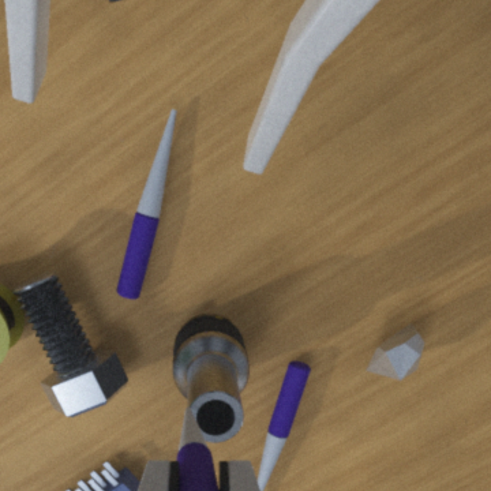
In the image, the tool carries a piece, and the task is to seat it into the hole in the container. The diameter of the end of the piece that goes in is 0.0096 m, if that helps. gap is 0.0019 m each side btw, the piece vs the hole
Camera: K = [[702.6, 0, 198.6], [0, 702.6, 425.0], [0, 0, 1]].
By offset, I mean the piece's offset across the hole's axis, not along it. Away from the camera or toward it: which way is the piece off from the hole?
toward
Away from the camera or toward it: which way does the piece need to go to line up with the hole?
away
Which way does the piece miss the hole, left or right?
left
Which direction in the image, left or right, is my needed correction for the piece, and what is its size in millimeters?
Right, 9.2 mm
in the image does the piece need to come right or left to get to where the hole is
right
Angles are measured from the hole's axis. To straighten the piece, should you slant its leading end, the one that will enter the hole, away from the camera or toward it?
toward
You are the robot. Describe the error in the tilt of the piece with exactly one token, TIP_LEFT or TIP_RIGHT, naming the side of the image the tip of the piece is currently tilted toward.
TIP_LEFT
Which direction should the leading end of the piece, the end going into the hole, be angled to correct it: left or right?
right
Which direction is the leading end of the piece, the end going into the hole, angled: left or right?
left
